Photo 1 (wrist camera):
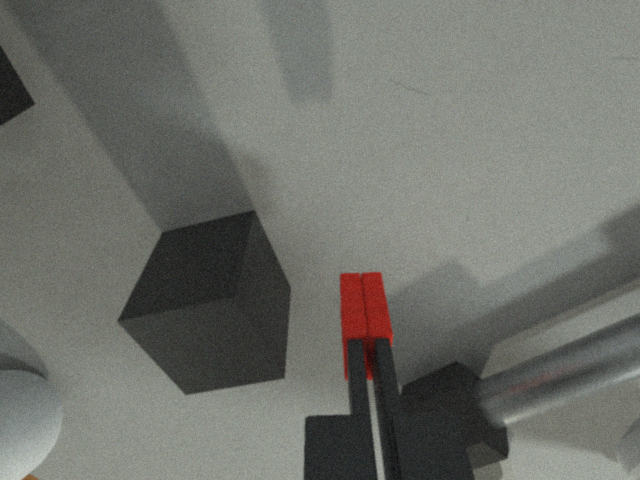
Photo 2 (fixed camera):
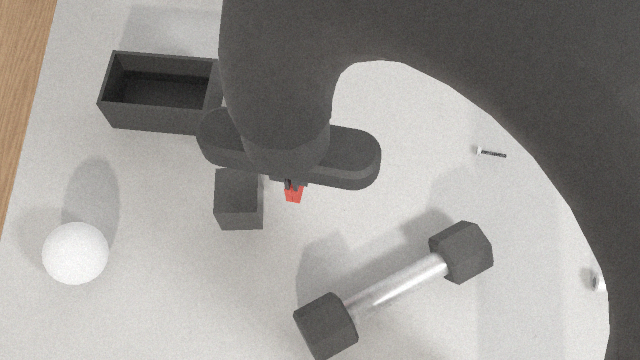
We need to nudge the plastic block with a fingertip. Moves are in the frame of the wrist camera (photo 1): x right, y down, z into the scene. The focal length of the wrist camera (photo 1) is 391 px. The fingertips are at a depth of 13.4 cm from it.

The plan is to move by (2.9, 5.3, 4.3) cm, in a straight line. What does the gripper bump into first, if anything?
Nothing

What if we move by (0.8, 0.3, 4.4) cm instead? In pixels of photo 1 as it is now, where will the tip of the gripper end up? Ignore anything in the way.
(368, 287)

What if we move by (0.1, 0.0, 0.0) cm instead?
(362, 295)
